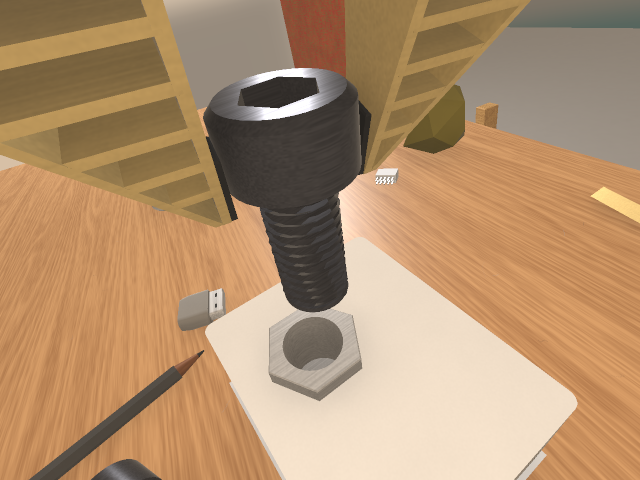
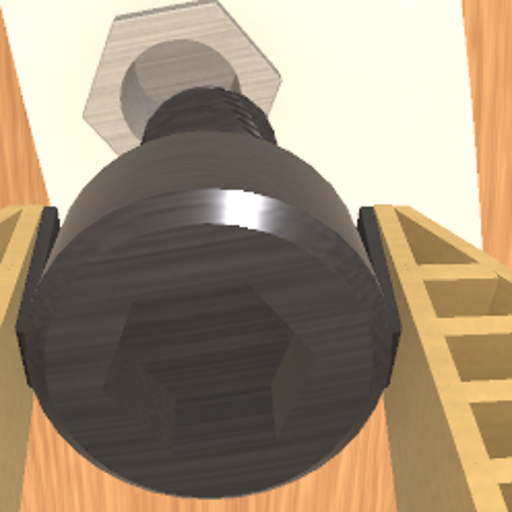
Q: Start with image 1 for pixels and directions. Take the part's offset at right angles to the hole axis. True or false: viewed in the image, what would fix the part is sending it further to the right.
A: False
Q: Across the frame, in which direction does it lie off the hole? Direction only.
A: right
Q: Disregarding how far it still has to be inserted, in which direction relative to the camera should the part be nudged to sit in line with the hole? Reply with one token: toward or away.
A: toward
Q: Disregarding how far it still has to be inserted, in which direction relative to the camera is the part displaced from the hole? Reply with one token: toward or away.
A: away
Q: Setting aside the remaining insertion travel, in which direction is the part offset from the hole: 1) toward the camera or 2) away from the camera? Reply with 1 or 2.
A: 2
